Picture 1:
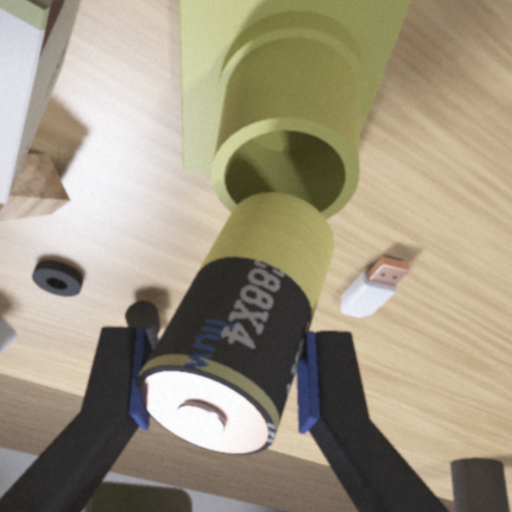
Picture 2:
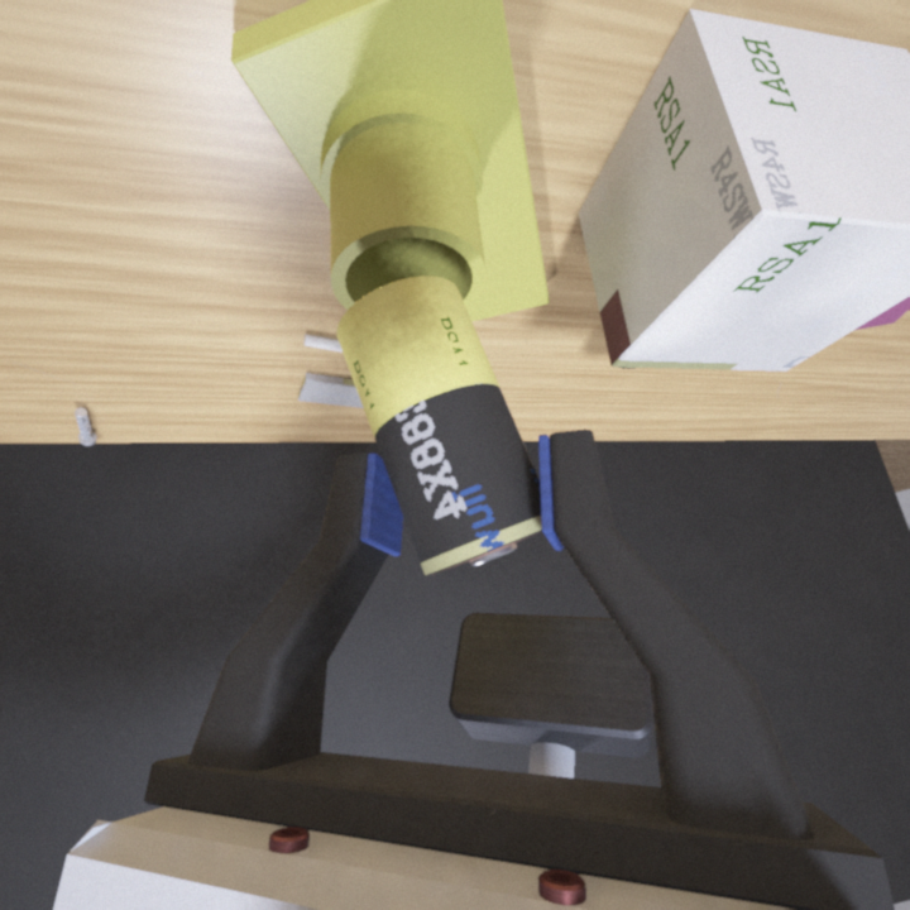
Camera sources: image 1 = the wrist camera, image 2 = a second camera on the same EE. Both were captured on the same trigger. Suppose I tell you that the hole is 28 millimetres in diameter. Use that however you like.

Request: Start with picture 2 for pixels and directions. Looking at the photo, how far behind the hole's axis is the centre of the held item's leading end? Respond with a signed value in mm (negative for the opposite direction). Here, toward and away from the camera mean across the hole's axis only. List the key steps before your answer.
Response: Picture 2: leading end at (398, 316), hole at (409, 284)
Picture 1: leading end at (278, 241), hole at (283, 181)
Let g be the gap along the axis, d the offset away from picture 2's camera, and s the offset to the right in picture 2
s ≈ -2.8 mm
In picture 2 it looks 5.9 mm out along the axis: 0.79 g + 0.62 d + 0.01 s = 5.9
In picture 1 it looks 13.3 mm out along the axis: 0.7 g - 0.65 d - 0.3 s = 13.3
Solving: g = 12.2 mm, d = -6.0 mm
=> -6.0

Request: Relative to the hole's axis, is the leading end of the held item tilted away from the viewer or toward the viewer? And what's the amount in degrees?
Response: Toward, 6 degrees

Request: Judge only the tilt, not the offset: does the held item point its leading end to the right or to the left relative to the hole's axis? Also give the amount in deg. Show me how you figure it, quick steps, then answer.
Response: Leading end at (398, 316)
50 mm back along its center line: (492, 551)
If it were straight, that would be at (414, 566)
The difference has a component of 81.0 px to the right
At about 5.65 px/mm, that's 81.0 / 5.65 = 14.3 mm
Its rear end leans asin(14.3 / 50) = 17° that way, so its leading end points to the left
=> Left, 17 degrees

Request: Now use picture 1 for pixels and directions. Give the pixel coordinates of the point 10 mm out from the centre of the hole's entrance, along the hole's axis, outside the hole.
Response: (280, 214)

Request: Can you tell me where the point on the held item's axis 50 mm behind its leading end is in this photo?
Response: (202, 415)

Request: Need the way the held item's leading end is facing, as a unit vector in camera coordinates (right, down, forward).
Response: [0.35, -0.73, 0.58]

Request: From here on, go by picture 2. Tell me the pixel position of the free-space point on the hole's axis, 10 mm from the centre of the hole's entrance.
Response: (412, 323)

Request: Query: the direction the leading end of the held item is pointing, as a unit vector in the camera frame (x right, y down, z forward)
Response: [-0.36, -0.91, 0.18]

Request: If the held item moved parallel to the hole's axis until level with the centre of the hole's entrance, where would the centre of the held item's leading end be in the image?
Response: (395, 266)

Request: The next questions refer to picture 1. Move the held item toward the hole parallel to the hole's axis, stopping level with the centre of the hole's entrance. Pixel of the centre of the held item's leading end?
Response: (281, 201)
